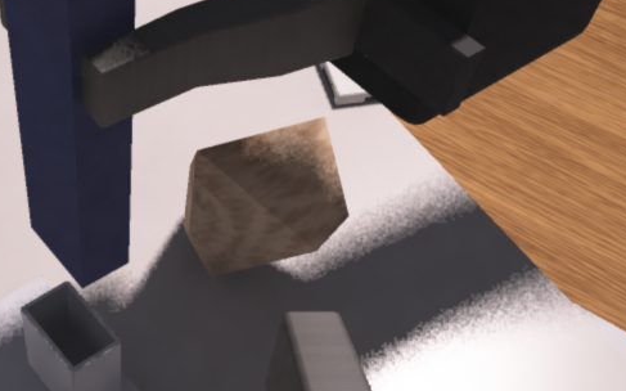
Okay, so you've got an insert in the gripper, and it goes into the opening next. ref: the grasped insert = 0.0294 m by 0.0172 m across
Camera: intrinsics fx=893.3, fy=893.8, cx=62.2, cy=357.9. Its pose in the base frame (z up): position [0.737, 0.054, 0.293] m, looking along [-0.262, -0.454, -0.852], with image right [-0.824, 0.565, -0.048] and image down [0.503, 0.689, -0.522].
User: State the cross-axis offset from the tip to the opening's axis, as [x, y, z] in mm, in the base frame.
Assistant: [6.1, 1.1, 0.0]

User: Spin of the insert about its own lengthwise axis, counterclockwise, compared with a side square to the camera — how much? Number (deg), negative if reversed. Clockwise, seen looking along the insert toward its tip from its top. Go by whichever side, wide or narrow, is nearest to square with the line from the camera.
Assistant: 31

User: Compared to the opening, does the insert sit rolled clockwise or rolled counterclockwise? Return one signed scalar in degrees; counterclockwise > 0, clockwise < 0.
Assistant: -1

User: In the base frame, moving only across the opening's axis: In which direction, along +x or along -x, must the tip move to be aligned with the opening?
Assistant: +x

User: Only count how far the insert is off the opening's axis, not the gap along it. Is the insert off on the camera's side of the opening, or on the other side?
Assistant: the other side

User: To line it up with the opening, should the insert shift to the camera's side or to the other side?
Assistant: the camera's side

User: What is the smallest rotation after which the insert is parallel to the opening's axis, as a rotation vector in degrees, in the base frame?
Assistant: [0, 0, 0]

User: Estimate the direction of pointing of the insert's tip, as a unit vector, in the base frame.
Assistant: [0.00, 0.00, -1.00]

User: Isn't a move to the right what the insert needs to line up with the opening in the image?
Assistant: No

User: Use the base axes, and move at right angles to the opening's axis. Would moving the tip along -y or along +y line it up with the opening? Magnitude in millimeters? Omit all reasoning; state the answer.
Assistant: +y, 1.1 mm
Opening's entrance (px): [70, 324]
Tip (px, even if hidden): [79, 247]
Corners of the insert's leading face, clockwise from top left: [36, 230], [75, 209], [123, 264], [83, 286]
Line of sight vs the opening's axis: 34 degrees
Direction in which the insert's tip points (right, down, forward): [0.05, 0.52, 0.85]

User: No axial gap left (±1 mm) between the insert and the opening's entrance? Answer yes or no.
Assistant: No
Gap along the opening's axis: 36.9 mm
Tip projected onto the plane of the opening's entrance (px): [82, 313]
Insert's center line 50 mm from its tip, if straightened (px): [73, 128]
